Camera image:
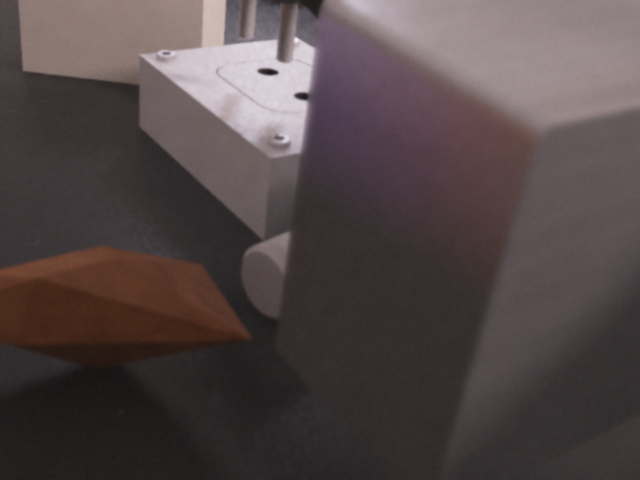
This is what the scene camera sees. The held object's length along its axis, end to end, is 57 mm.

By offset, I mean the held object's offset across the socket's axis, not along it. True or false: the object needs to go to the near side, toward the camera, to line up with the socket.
False
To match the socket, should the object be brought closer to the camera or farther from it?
Farther
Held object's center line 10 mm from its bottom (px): (267, 11)
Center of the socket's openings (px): (286, 83)
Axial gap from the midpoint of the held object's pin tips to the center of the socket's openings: 10 mm
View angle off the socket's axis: 69.3°
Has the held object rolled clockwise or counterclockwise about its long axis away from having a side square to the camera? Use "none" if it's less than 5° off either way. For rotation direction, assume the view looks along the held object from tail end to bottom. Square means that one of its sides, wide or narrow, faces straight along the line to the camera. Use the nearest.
Counterclockwise
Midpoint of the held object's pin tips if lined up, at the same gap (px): (289, 47)
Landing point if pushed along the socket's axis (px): (261, 85)
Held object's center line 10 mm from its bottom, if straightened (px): (267, 11)
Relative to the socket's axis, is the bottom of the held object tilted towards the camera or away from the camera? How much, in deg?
0.5° towards
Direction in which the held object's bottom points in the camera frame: [-0.11, 0.86, 0.50]
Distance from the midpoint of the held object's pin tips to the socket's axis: 7 mm
